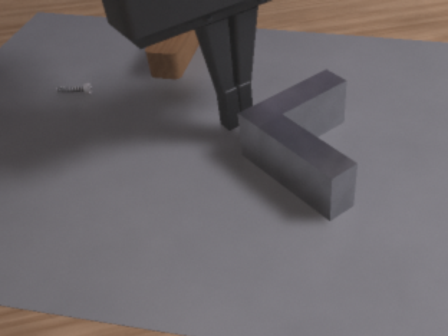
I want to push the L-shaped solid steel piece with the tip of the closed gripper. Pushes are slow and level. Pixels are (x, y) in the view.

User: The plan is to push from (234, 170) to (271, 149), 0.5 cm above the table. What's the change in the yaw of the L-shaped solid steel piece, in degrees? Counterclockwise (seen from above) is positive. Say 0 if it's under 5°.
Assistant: -22
